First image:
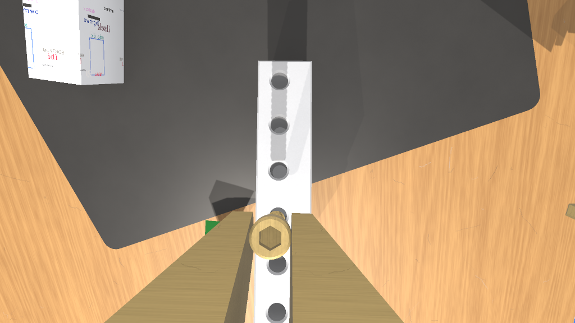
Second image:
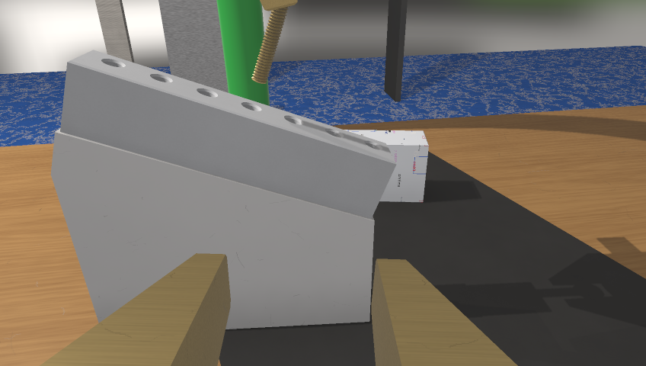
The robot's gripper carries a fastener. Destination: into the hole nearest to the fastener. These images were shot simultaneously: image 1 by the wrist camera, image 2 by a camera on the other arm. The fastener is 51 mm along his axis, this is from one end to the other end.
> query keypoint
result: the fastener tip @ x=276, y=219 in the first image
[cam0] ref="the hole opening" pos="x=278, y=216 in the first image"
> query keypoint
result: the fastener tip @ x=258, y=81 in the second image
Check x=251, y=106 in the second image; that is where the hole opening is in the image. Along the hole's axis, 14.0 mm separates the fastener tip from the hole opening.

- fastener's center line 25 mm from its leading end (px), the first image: x=273, y=226
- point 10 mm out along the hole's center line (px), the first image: x=277, y=218
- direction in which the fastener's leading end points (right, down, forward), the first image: [0.00, 0.08, 1.00]
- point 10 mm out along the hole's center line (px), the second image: x=256, y=88
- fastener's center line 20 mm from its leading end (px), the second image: x=270, y=42
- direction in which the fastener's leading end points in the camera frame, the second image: [-0.33, 0.85, 0.41]
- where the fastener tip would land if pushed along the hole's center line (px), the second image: x=251, y=106
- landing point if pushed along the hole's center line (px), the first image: x=277, y=216
